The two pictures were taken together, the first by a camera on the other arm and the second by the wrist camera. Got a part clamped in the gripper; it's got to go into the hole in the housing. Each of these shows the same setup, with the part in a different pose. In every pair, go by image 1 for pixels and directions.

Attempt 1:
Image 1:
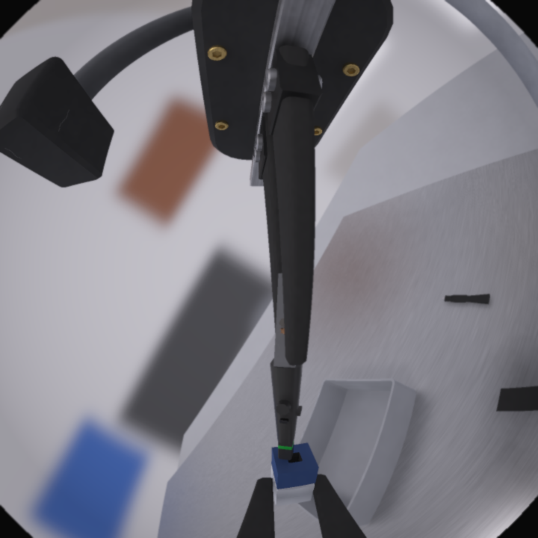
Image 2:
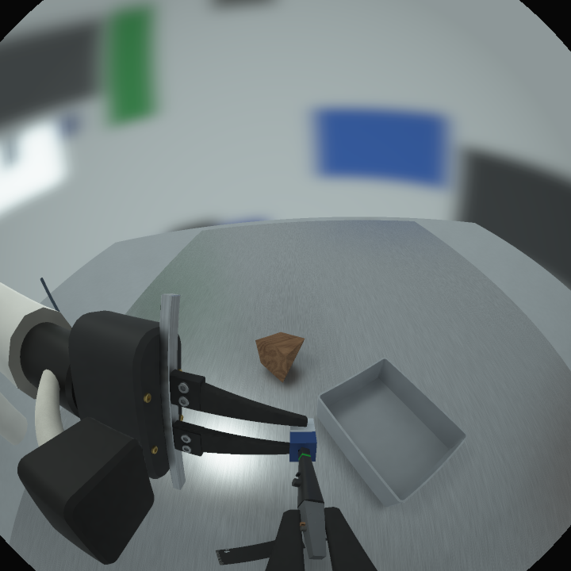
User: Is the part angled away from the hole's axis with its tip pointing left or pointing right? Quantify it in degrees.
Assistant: Right, 2°
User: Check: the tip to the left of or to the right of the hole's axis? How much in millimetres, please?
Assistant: Left, 3 mm
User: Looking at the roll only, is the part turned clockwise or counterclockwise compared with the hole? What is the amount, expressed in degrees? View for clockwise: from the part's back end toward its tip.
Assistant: Clockwise, 22°
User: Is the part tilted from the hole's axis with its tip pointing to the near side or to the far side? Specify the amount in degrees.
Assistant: Near side, 2°
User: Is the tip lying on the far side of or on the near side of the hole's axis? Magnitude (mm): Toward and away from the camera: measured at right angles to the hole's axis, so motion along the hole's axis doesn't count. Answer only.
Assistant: Near side, 1 mm
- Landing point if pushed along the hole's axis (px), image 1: (285, 458)
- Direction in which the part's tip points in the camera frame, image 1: [0.03, 1.00, -0.03]

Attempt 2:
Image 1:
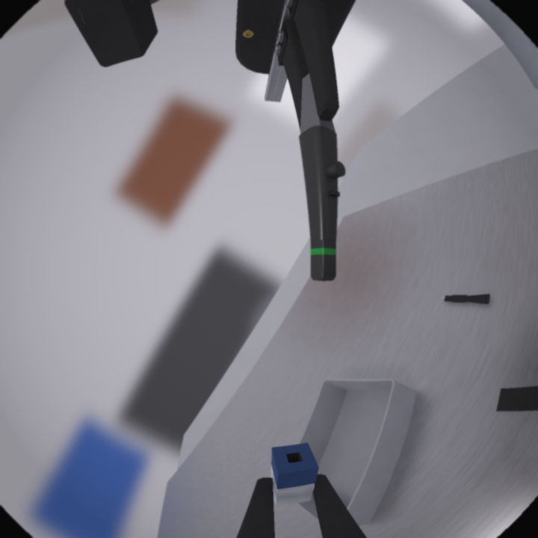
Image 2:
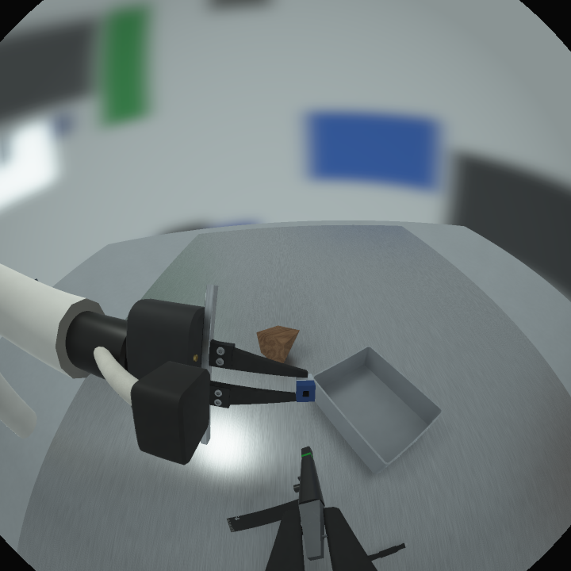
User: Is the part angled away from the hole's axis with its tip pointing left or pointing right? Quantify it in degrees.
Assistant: Left, 1°
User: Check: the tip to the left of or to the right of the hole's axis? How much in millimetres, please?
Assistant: Right, 4 mm
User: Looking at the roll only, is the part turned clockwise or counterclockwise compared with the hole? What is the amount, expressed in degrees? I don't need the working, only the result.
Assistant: Counterclockwise, 23°
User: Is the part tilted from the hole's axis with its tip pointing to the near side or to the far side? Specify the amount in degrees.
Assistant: Far side, 2°
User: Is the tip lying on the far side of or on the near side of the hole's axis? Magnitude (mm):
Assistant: Near side, 4 mm
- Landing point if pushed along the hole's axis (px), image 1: (306, 466)
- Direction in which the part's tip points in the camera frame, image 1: [0.00, 1.00, 0.04]

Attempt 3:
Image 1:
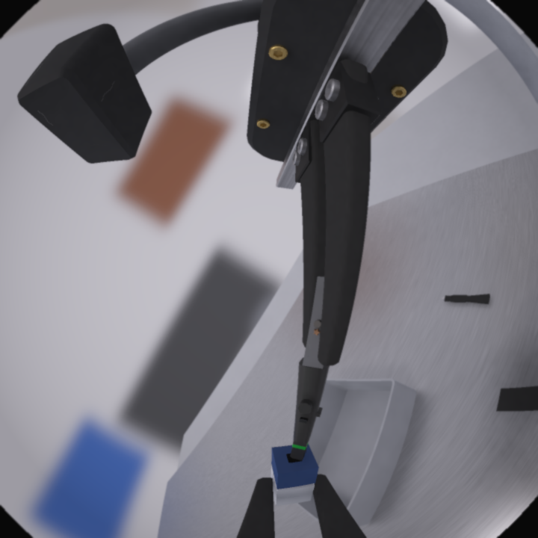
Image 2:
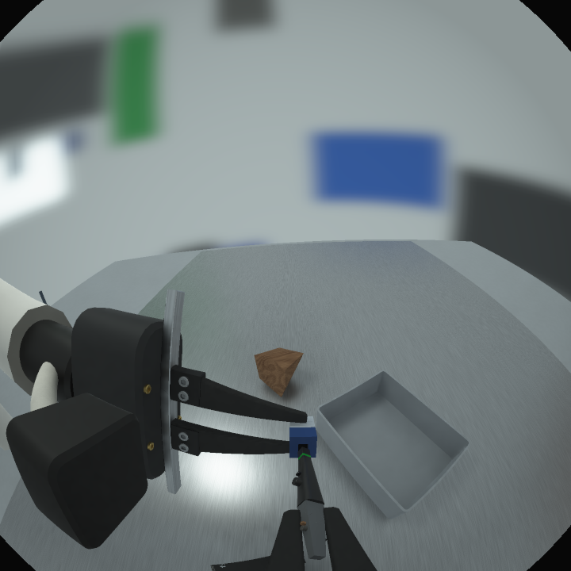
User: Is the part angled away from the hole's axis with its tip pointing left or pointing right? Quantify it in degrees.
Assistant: Left, 4°
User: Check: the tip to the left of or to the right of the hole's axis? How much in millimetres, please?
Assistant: Right, 1 mm
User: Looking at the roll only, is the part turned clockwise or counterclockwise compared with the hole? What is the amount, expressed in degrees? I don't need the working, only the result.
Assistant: Clockwise, 30°
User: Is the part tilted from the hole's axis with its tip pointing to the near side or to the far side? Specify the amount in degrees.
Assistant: Near side, 3°
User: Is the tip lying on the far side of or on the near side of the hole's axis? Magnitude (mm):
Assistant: Far side, 1 mm
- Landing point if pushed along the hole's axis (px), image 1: (297, 456)
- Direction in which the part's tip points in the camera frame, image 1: [-0.08, 1.00, -0.03]

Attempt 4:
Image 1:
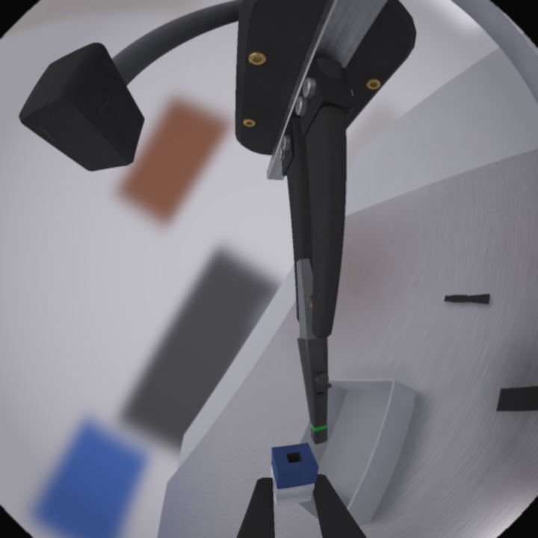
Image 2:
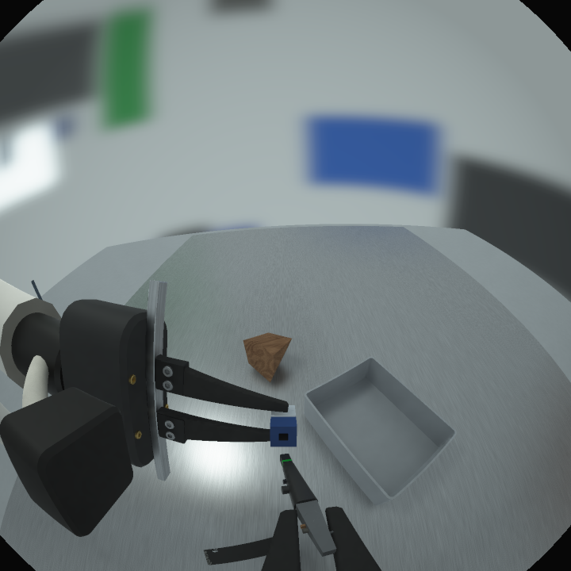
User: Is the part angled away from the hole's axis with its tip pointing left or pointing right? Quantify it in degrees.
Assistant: Right, 9°
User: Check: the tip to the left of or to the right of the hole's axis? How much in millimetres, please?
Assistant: Right, 7 mm
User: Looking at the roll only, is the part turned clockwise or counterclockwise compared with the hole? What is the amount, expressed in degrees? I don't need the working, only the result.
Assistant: 0°
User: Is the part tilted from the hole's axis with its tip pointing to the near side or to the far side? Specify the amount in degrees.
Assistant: Near side, 10°
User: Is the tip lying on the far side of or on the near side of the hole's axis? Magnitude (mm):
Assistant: Far side, 3 mm
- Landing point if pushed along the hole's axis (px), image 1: (317, 452)
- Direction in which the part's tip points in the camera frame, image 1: [0.10, 0.98, -0.19]

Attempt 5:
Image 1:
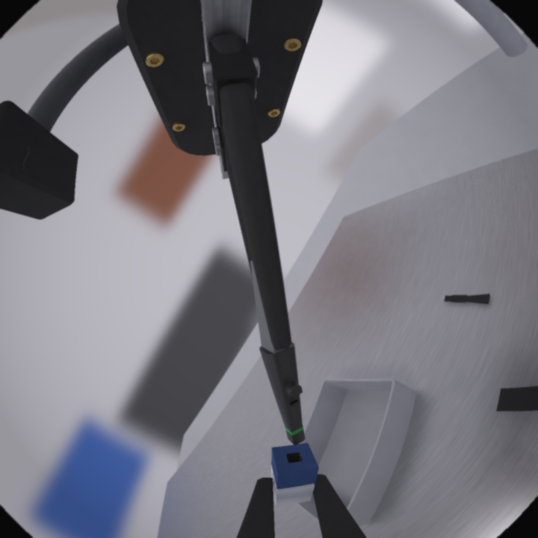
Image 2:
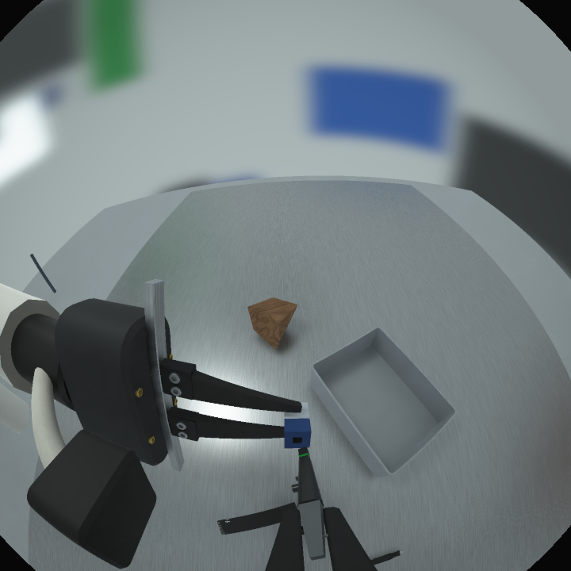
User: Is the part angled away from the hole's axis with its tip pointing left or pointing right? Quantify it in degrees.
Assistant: Right, 11°
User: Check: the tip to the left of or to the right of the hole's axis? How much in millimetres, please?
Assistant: 0 mm
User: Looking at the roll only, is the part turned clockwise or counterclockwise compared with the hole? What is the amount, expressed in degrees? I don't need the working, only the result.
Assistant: Counterclockwise, 18°
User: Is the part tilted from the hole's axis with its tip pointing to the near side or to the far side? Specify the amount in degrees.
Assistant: Far side, 3°
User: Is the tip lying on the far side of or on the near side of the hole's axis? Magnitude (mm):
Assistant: Far side, 3 mm
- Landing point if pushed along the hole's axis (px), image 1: (295, 451)
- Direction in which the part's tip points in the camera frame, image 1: [0.20, 0.98, 0.02]

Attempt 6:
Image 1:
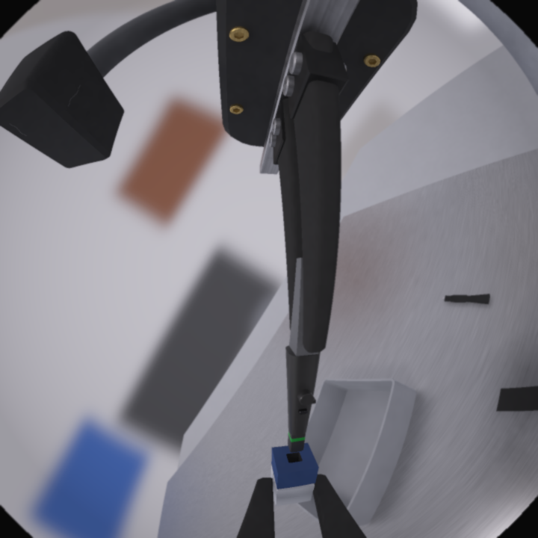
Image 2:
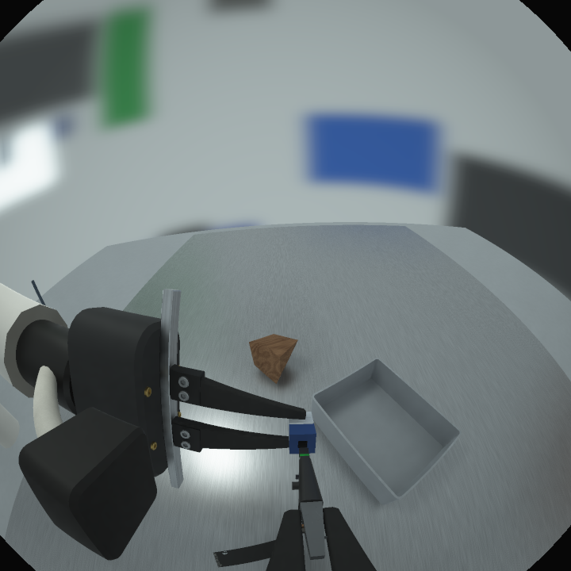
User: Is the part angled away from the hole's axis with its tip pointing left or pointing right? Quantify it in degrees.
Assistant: 0°
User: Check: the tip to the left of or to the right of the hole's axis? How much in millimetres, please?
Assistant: 0 mm
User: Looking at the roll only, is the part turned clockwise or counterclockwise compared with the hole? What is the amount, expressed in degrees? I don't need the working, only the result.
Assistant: 0°
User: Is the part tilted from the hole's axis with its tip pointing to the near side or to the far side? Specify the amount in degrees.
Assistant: 0°
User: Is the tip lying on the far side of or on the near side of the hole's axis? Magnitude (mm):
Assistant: 0 mm
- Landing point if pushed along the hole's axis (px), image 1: (294, 457)
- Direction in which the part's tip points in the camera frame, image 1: [0.00, 1.00, 0.01]
